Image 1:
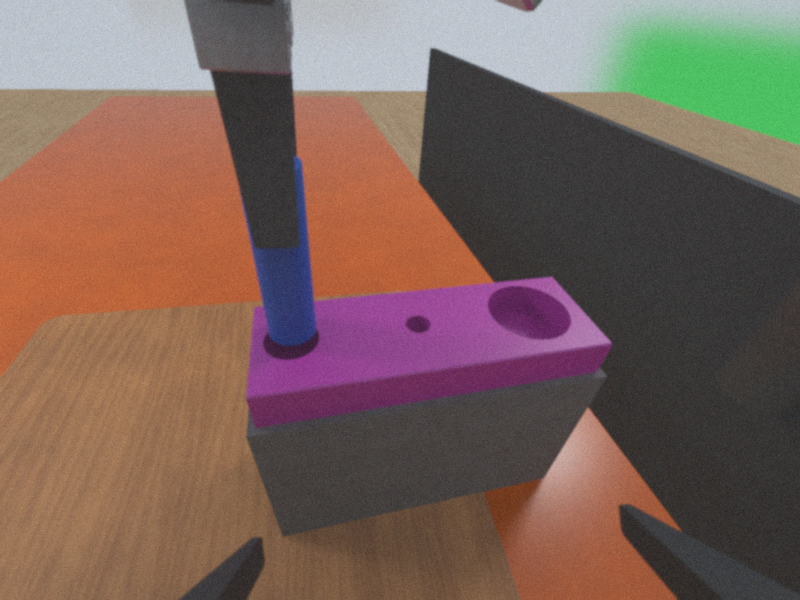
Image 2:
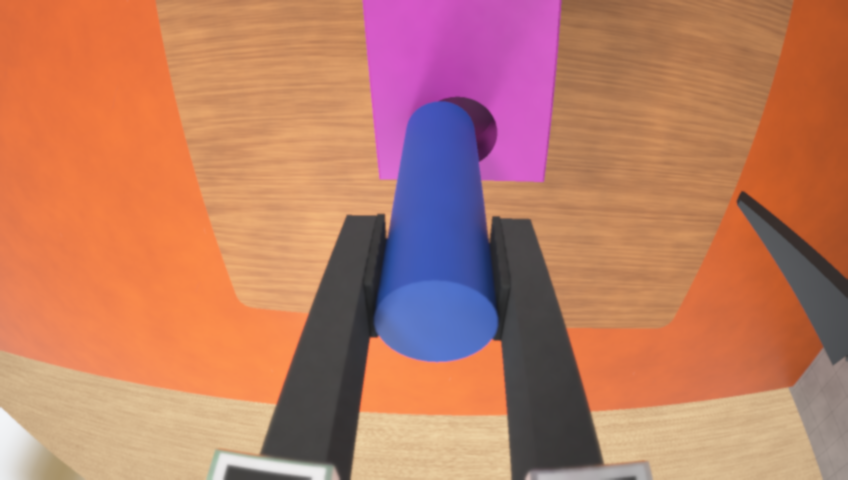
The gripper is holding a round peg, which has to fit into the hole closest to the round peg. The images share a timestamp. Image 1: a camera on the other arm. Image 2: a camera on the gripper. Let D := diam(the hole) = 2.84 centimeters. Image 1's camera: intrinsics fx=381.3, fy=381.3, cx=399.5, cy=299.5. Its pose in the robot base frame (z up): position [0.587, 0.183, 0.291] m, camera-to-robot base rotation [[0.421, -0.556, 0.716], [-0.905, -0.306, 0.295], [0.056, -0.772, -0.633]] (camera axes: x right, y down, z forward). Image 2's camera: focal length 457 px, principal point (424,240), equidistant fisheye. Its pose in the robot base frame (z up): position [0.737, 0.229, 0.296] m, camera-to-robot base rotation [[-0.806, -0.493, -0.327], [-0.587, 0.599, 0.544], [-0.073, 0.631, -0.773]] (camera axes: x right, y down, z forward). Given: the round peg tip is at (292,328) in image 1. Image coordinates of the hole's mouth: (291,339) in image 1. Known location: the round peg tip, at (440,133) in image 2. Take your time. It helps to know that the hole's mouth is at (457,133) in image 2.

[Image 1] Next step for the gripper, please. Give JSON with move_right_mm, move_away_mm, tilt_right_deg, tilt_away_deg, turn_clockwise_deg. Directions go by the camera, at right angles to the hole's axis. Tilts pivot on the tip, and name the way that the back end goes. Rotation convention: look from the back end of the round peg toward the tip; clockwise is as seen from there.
{"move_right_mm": -1.5, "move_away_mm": -6.1, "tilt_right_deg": -1, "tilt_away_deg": 2, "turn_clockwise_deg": 0}
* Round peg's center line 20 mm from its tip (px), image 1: (288,299)
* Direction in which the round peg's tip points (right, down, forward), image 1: [-0.08, 0.75, 0.65]
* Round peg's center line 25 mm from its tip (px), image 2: (439,167)
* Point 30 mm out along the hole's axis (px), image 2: (456,176)
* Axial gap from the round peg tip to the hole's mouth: 2 mm
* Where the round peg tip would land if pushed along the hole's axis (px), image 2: (440,131)
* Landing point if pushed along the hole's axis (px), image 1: (293,330)
